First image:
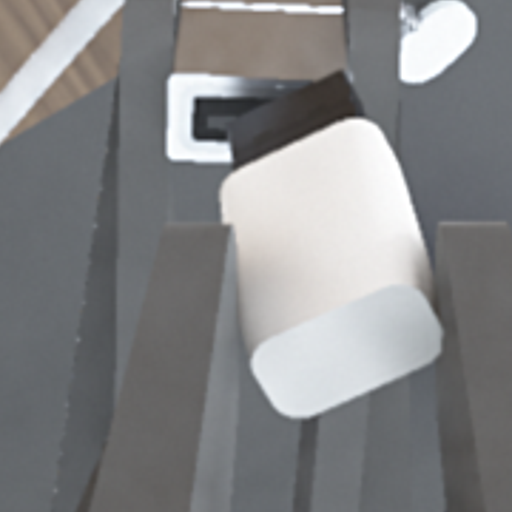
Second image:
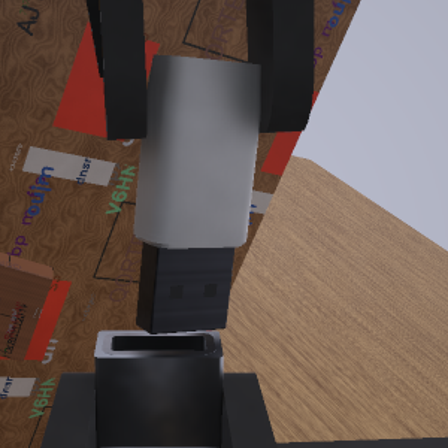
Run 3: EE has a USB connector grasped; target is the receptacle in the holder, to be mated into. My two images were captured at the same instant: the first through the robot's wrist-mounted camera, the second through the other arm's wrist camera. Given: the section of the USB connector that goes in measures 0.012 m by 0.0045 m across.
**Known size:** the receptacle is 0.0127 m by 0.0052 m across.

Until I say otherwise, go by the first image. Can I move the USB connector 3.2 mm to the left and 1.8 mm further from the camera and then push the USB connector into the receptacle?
No. Tilt the USB connector's back end 5° to the left and 4° further from the camera, pivoting on its leading end. Twist it 28° clockwise, as seen from its back end. Then make that move, and push it straight in.
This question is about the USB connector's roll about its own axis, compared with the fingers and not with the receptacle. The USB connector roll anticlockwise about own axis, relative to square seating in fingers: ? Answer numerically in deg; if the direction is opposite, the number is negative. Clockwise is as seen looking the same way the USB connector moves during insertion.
+24
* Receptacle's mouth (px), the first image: [259, 121]
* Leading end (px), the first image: [294, 113]
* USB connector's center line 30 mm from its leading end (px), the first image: [338, 306]
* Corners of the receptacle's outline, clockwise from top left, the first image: [191, 94], [330, 100], [326, 146], [190, 141]
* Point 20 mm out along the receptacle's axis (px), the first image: [259, 254]
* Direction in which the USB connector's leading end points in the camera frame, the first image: [-0.12, -0.46, 0.88]
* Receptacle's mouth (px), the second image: [158, 343]
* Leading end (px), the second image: [181, 327]
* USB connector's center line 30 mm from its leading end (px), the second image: [203, 104]
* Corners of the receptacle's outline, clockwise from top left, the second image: [112, 336], [205, 336], [207, 351], [110, 351]
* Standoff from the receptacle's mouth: 1.6 mm
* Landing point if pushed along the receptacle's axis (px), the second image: [181, 338]
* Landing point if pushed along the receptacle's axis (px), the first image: [293, 104]
